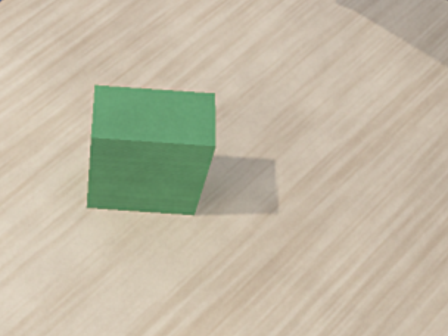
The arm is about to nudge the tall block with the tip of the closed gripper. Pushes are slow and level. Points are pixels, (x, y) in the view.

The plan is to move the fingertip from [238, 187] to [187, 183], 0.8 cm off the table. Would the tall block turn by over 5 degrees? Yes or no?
No
